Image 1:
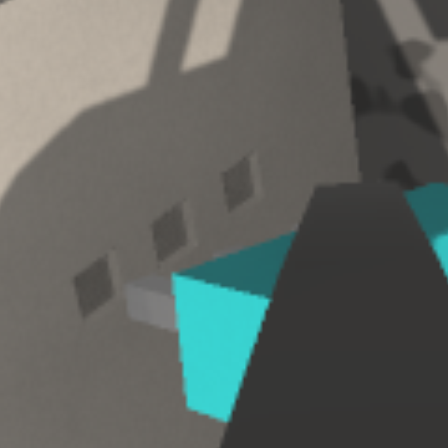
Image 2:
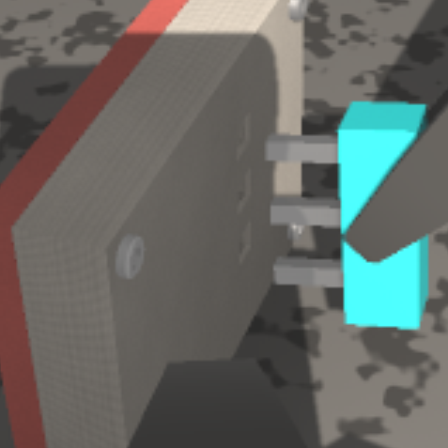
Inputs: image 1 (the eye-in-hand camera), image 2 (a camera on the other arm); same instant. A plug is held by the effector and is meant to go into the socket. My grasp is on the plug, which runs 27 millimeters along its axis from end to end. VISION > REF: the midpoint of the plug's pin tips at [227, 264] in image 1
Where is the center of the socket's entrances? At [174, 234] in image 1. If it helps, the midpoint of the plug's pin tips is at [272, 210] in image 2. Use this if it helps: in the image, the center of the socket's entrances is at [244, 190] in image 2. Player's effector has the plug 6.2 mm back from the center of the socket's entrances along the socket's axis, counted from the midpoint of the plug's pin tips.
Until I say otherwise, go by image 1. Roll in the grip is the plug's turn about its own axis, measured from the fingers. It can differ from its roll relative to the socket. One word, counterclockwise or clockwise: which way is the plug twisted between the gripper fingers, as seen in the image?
clockwise
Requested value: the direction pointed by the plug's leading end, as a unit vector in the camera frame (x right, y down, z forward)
[-0.74, -0.13, 0.66]
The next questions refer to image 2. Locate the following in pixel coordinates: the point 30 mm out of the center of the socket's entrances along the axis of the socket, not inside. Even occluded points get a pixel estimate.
[406, 226]
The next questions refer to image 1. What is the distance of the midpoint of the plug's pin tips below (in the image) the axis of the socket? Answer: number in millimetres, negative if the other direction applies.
+1.5
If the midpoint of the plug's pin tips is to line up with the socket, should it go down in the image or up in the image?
up
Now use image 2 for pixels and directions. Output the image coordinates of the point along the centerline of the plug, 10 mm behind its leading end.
[328, 212]
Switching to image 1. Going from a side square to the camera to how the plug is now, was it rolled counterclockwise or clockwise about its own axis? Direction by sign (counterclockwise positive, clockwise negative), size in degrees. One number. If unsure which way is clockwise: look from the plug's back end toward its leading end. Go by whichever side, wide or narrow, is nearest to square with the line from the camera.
+25
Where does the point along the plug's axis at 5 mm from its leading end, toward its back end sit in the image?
[259, 272]
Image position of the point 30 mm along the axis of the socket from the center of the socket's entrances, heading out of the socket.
[409, 300]
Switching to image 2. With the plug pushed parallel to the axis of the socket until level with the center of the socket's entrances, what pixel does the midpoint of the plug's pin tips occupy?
[239, 202]
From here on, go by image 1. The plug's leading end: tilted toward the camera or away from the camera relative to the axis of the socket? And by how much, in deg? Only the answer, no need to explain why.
away, 9°
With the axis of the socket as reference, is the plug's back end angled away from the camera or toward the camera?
toward
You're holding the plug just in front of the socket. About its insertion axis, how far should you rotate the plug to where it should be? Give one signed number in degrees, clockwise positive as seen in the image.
-12°
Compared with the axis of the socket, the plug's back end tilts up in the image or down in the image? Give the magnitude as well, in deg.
up, 2°
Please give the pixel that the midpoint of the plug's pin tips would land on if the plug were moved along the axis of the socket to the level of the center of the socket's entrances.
[183, 252]
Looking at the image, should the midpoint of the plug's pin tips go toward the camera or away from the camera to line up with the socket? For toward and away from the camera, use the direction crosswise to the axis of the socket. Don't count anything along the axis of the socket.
toward
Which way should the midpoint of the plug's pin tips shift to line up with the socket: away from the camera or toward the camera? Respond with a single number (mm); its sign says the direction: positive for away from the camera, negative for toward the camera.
-2.3
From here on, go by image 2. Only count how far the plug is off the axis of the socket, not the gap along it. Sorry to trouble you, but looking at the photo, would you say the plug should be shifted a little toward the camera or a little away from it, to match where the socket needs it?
away
